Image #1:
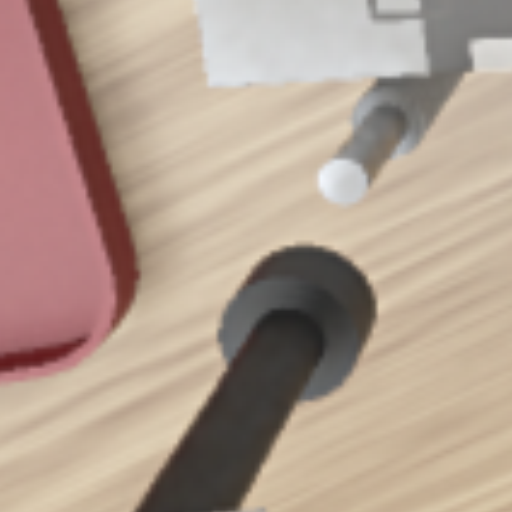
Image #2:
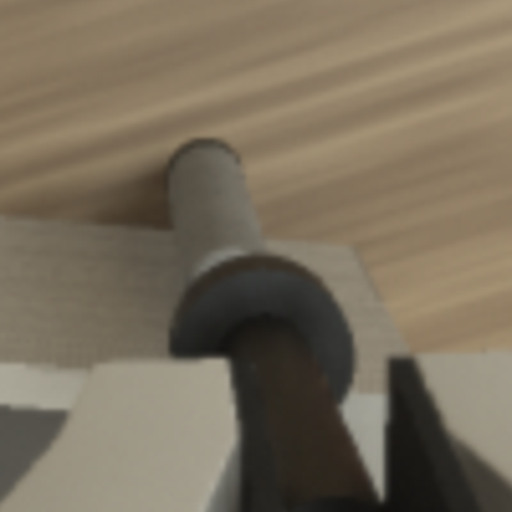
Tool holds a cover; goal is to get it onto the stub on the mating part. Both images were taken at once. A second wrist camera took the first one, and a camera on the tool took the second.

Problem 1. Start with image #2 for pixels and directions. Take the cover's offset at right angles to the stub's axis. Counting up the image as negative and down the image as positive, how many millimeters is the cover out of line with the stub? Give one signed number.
-8 mm
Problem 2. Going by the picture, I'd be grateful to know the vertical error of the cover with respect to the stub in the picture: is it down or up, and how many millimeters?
Up, 8 mm
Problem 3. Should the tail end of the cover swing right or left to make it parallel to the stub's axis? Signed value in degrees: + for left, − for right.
0
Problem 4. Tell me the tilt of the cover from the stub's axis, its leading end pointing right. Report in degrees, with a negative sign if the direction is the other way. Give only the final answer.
0
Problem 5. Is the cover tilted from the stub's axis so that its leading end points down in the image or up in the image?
Down
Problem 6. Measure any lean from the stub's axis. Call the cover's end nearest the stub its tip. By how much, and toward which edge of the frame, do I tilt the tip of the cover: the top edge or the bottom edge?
3° toward the top edge
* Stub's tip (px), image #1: [343, 182]
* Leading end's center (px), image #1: [310, 304]
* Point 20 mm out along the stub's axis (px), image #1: [303, 234]
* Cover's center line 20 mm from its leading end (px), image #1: [262, 384]
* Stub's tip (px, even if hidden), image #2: [243, 355]
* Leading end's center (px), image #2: [256, 339]
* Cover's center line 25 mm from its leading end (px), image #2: [277, 398]
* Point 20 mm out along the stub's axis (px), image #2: [254, 406]
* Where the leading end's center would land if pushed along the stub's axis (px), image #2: [242, 283]
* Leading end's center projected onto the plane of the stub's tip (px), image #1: [357, 233]
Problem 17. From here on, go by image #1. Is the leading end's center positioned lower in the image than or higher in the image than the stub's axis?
Lower
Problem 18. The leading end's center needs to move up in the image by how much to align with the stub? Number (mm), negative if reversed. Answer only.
7
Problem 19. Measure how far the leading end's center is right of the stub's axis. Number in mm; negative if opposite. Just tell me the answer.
1
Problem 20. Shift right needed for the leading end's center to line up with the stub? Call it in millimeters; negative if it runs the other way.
-1
